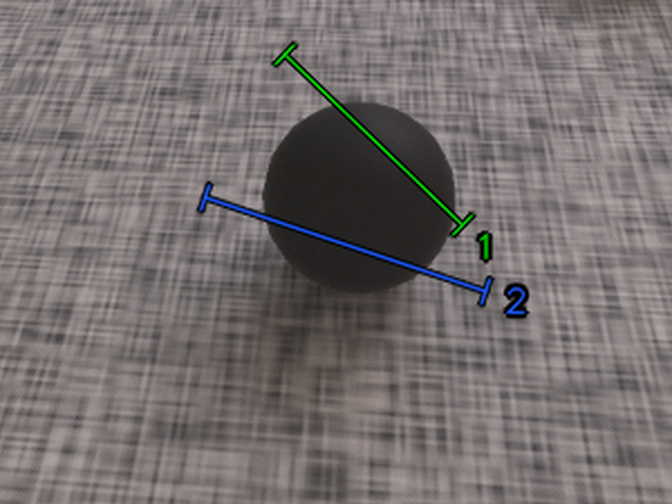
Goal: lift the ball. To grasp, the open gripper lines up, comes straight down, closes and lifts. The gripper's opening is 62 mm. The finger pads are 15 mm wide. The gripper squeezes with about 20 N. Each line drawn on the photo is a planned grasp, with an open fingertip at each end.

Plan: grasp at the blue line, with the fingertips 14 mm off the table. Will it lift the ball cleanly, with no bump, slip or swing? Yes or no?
Yes
